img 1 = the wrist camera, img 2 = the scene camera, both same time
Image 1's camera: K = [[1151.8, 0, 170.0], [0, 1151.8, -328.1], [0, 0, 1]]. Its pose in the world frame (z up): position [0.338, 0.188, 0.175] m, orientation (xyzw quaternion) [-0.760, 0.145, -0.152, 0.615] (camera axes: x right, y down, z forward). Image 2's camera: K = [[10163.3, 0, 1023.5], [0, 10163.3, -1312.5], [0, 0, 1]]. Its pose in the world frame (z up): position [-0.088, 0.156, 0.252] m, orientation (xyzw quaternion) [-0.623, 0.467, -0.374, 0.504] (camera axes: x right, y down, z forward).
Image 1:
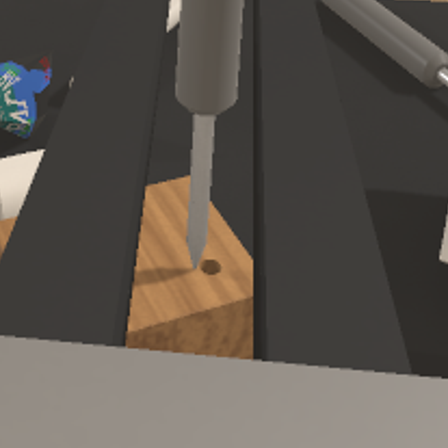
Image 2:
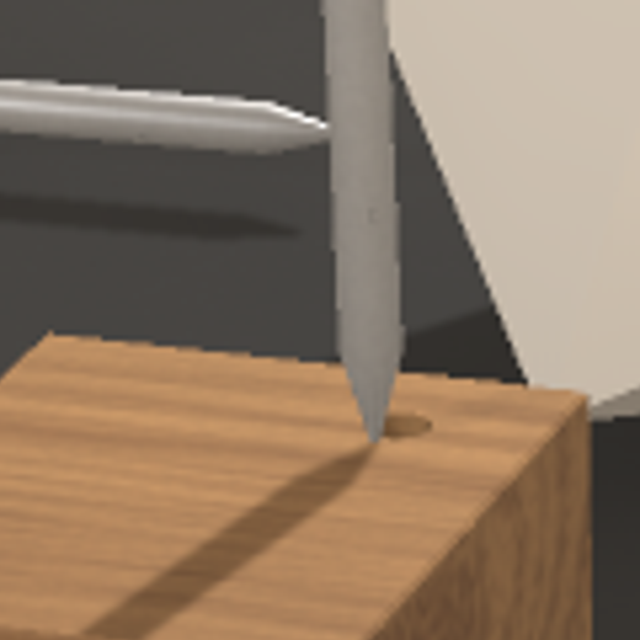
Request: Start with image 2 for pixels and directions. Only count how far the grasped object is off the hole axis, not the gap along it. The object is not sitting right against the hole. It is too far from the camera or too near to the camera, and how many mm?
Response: Too near to the camera, by 2.6 mm.

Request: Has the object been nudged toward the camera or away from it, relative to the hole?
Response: Toward it
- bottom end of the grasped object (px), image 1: (194, 268)
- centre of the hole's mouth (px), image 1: (210, 266)
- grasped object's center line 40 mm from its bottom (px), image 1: (208, 56)
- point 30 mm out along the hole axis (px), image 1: (220, 113)
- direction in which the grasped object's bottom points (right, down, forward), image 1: [-0.05, 0.99, 0.16]
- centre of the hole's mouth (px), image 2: (398, 426)
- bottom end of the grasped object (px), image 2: (374, 441)
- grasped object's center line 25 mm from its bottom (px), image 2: (356, 19)
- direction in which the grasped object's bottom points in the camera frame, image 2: [0.03, 0.98, 0.19]
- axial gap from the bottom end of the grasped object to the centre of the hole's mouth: 0.02 cm
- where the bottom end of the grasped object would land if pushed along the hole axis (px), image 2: (375, 444)
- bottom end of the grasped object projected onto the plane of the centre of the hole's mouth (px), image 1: (194, 269)
